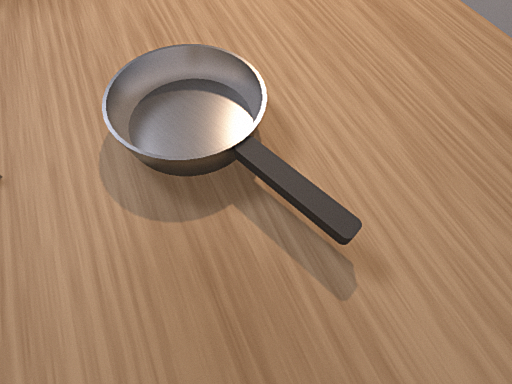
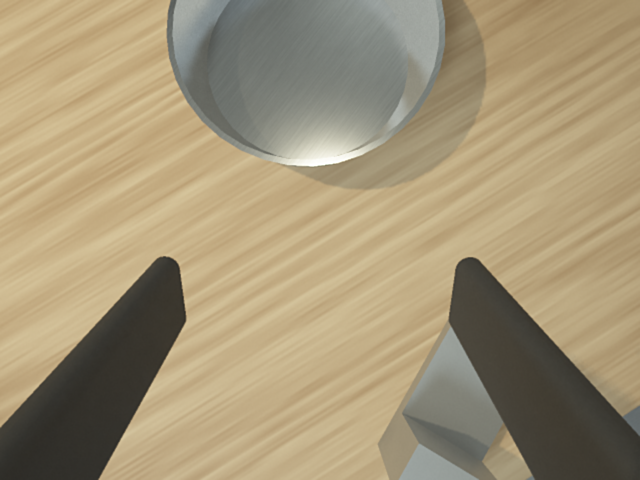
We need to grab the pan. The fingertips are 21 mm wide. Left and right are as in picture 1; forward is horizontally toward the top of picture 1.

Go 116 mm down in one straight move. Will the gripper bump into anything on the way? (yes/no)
no
